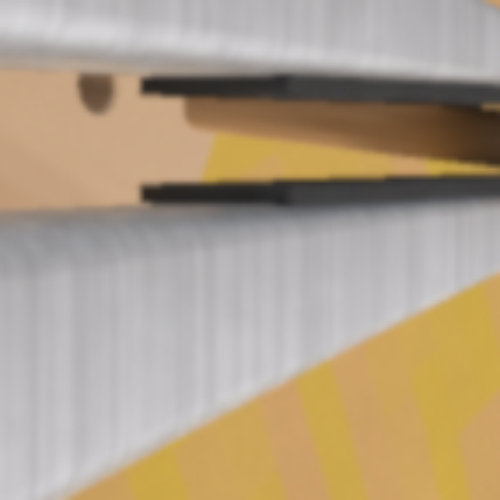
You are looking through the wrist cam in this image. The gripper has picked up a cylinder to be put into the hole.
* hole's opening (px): x=99, y=84
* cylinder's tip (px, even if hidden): x=200, y=103
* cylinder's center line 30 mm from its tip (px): x=467, y=135
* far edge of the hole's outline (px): x=117, y=84
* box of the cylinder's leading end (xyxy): [183, 81, 217, 125]
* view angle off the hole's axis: 51°
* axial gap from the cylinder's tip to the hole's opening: 12.4 mm
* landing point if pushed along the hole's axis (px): x=83, y=104

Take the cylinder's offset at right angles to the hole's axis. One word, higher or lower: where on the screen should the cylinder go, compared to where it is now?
higher

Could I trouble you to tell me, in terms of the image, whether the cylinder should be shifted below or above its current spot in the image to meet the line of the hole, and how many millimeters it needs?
Above, 1.8 mm

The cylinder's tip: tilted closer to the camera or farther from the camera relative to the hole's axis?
farther

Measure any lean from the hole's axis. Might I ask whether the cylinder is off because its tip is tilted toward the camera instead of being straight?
No

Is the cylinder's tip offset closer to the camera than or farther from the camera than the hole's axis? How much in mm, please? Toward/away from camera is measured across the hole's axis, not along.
closer, 2.1 mm

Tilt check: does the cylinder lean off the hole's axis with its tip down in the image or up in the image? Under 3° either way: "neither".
up
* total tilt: 11°
